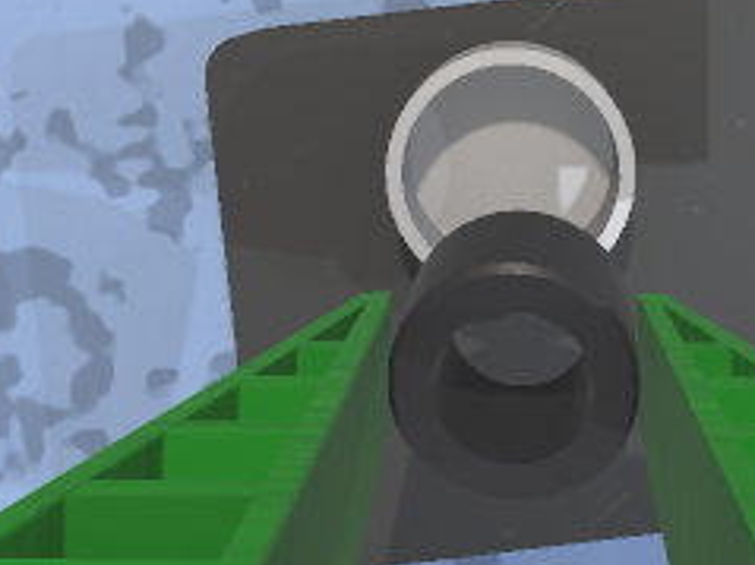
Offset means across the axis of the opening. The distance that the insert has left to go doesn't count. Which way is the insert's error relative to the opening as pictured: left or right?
Right
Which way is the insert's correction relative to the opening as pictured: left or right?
Left
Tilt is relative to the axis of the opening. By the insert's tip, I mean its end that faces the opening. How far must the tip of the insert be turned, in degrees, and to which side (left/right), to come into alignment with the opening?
3 degrees, left
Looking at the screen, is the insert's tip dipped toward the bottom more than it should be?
No
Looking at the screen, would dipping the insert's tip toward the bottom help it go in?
Yes
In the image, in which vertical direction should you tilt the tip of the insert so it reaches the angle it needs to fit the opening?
Down
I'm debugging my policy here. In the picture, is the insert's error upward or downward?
Downward
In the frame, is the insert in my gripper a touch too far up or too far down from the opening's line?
down
